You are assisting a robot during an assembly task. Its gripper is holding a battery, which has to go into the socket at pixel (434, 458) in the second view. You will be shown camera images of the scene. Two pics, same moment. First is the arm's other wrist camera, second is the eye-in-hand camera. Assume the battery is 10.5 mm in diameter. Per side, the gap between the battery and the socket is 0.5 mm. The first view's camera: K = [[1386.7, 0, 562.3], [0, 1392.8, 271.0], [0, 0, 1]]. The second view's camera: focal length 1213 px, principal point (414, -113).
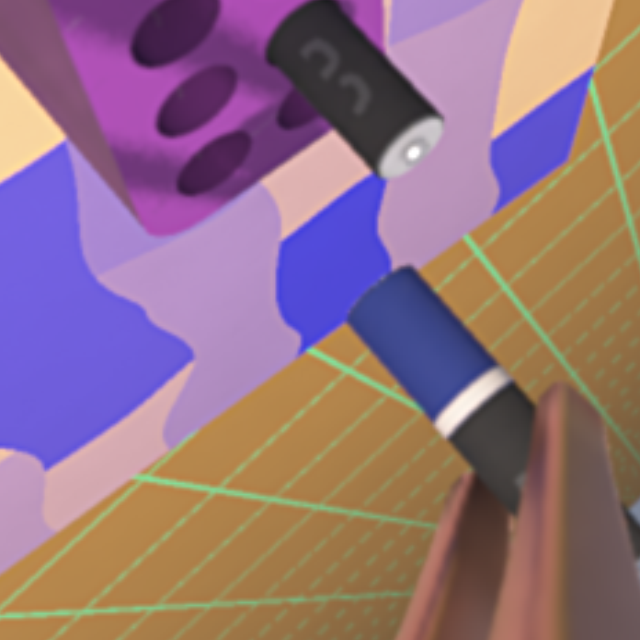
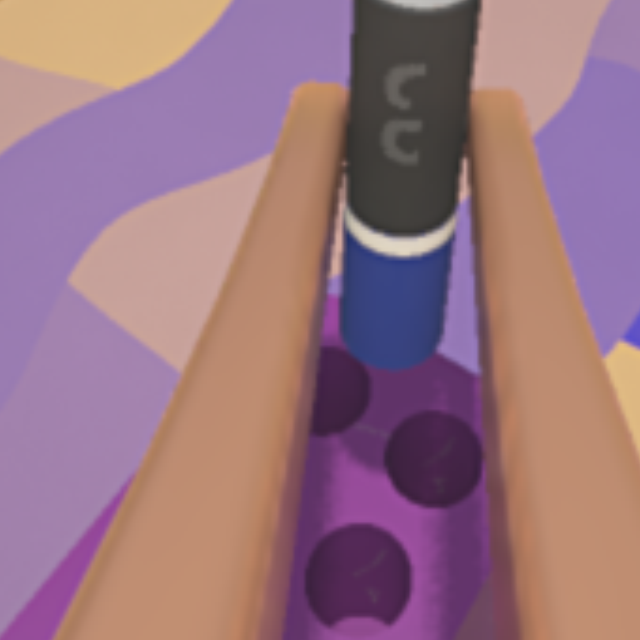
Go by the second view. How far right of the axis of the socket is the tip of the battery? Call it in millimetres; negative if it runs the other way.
-5.2

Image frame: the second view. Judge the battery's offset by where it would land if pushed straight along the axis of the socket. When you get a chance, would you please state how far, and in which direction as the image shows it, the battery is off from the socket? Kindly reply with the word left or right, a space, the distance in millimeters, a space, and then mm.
left 5.2 mm

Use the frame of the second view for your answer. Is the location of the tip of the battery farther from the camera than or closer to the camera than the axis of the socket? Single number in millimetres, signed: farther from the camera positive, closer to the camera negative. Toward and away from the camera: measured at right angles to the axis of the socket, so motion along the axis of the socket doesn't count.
-1.5

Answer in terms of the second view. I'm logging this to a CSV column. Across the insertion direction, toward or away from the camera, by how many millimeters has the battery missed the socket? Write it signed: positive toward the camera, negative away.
1.5

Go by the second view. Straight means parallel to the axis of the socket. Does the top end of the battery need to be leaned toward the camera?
Yes

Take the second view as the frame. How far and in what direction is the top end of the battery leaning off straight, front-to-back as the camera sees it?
5° away from the camera

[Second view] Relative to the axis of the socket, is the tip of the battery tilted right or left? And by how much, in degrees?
Left, 2 degrees

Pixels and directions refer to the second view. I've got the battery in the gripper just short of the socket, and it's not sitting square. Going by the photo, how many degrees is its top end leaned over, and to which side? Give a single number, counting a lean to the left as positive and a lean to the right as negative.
-2°
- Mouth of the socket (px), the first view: (214, 163)
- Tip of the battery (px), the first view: (378, 292)
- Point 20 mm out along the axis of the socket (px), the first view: (313, 277)
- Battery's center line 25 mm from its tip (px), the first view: (515, 450)
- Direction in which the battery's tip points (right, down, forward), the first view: [-0.66, -0.73, 0.15]
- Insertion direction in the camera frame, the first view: [-0.67, -0.71, 0.23]
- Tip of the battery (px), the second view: (391, 326)
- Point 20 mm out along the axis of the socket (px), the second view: (441, 360)
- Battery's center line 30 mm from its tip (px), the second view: (409, 101)
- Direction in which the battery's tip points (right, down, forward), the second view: [-0.06, 0.84, 0.54]
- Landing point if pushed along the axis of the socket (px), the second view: (387, 468)
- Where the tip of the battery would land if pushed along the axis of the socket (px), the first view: (236, 132)
